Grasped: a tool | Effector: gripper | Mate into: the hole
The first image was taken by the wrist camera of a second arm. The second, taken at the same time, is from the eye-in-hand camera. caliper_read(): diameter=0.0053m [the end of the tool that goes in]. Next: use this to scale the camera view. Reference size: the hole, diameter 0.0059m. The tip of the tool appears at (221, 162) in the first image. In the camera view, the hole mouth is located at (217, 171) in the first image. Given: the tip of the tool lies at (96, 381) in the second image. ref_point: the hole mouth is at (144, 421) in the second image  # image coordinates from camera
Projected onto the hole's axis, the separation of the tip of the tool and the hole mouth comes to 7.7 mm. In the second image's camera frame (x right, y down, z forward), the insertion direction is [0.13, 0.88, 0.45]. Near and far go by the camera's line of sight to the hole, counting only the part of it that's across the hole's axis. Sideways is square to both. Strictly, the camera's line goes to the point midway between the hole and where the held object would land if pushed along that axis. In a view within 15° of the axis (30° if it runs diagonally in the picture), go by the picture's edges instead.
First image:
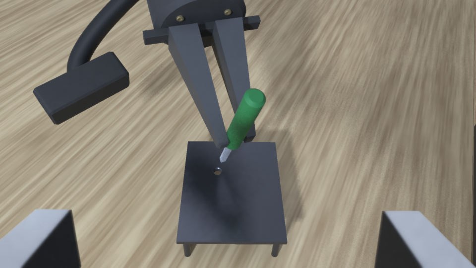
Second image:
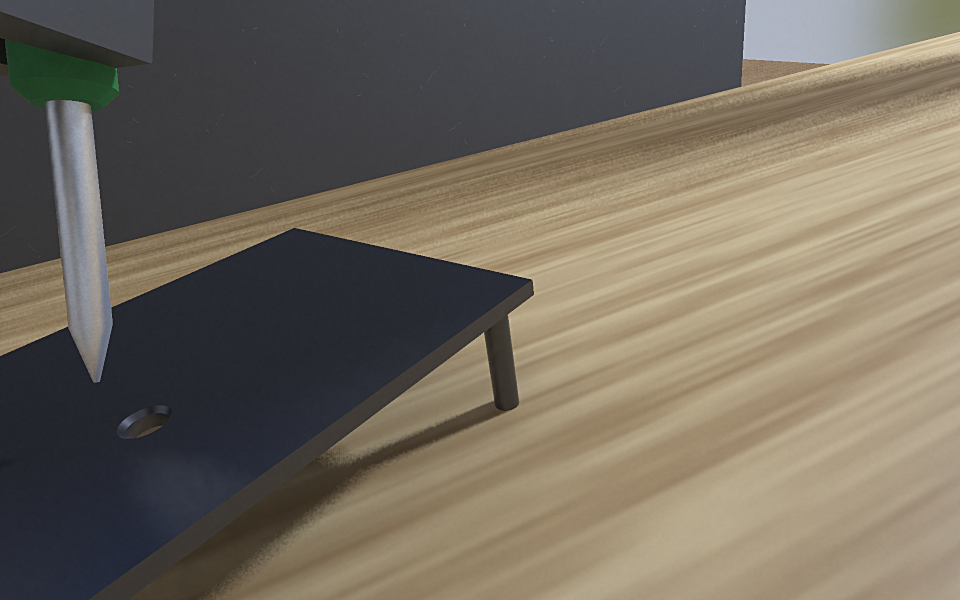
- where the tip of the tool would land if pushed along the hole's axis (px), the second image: (118, 425)
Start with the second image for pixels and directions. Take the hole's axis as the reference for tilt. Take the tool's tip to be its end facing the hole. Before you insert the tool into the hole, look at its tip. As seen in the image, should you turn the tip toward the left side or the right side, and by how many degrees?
The right side, 17 degrees
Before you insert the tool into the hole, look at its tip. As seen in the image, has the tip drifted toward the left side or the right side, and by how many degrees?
The left side, 17 degrees
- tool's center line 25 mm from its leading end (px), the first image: (227, 149)
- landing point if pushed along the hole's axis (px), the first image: (221, 168)
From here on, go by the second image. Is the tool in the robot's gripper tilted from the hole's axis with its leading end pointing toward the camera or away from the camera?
toward
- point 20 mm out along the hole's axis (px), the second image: (87, 299)
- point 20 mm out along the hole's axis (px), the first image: (217, 153)
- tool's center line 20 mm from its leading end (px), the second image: (81, 238)
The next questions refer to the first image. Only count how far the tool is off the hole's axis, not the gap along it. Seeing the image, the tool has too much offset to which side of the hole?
The right
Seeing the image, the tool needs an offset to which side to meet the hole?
The left
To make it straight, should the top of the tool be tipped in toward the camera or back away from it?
It should be tipped 21 degrees back away from the camera.
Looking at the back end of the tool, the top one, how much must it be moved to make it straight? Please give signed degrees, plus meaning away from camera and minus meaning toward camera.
+21°
